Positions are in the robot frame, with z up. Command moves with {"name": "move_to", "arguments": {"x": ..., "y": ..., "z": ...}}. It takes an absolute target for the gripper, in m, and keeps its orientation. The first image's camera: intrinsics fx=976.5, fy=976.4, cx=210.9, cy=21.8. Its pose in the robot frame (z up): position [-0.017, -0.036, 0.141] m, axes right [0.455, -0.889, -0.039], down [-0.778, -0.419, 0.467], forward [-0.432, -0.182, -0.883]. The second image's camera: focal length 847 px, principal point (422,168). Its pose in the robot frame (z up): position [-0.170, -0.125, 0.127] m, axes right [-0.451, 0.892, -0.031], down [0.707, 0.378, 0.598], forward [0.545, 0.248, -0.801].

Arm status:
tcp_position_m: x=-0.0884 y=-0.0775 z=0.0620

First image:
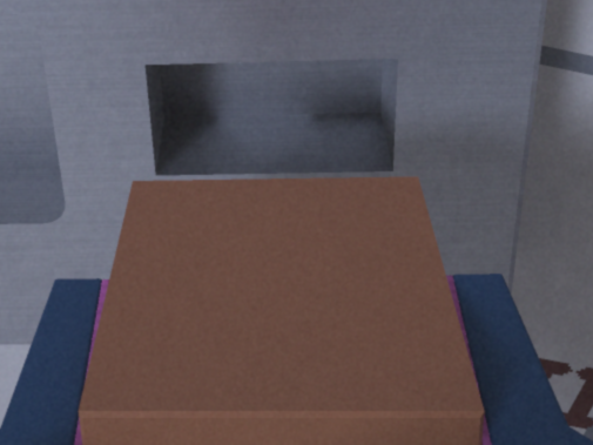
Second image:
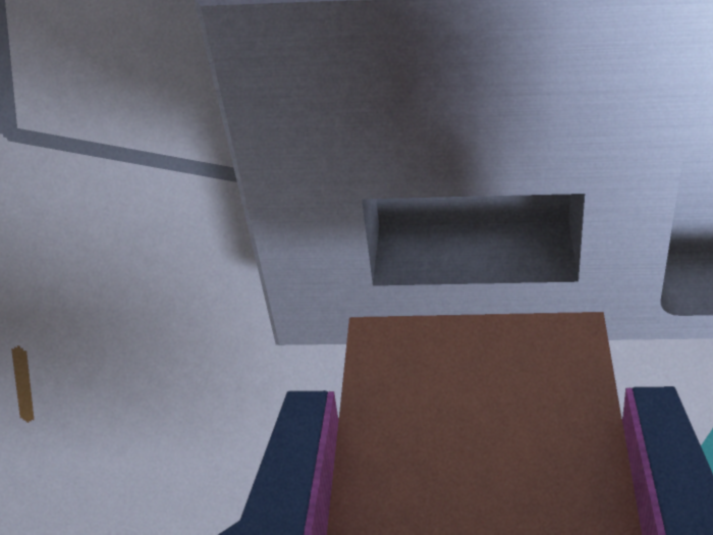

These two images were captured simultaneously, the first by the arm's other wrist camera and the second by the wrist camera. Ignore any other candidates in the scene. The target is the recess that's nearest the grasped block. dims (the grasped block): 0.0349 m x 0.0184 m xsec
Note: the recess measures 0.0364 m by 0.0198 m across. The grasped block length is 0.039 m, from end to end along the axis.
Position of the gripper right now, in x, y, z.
x=-0.0884 y=-0.0775 z=0.0620
